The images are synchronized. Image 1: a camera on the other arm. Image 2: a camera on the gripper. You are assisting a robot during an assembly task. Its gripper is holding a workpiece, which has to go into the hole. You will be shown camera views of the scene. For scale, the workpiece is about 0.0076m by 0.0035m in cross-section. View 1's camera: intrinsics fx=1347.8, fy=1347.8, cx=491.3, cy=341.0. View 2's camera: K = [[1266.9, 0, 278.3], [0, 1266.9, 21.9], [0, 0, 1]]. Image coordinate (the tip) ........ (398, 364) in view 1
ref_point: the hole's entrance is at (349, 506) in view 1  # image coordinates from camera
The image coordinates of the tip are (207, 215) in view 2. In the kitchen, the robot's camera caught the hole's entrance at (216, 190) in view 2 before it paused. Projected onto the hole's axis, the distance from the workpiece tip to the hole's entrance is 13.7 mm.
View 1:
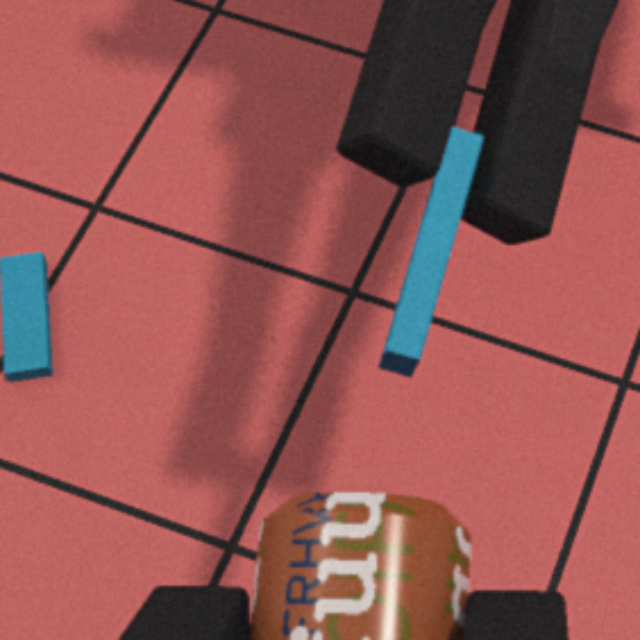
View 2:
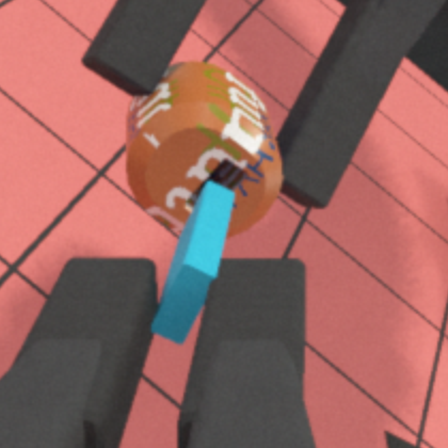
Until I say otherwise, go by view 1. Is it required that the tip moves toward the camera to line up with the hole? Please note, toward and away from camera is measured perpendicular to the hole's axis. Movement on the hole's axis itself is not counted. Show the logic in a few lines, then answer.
View 1: tip at (398, 364), hole at (349, 506)
View 2: tip at (207, 215), hole at (216, 190)
Let g be the gap along the axis, d the offset away from view 1's camera, and s the offset to the right in view 1
s ≈ 3.6 mm
In view 1 it looks 13.9 mm out along the axis: 0.98 g - 0.2 d = 13.9
In view 2 it looks 2.7 mm out along the axis: 0.46 g + 0.7 d - 0.55 s = 2.7
Solving: g = 13.7 mm, d = -2.3 mm
So: No
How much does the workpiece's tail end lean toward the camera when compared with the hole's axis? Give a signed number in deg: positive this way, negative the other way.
3
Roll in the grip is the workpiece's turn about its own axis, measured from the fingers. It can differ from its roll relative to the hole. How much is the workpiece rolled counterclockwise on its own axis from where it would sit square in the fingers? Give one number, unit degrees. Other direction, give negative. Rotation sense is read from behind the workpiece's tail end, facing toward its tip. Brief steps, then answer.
Across its tip, its midline runs from (381, 359) to (415, 369)
Square in the fingers, that would run from (384, 357) to (412, 370)
So it's rolled about 27° clockwise
So: -27
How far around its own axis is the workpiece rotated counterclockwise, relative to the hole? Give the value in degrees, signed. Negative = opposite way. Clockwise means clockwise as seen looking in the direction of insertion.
14
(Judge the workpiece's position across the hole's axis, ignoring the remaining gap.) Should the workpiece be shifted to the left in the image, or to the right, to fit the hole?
It should be shifted to the left.
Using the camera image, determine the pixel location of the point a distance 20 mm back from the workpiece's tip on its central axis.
(451, 180)
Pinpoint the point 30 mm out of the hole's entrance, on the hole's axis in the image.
(372, 216)
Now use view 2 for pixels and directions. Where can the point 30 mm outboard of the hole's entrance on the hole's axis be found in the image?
(236, 325)
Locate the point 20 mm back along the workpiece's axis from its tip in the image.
(187, 287)
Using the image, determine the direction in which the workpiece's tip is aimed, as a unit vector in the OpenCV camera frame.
[0.04, -0.20, 0.98]
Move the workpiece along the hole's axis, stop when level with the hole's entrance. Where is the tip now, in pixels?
(200, 162)
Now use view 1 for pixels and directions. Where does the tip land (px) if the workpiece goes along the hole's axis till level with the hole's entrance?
(388, 504)
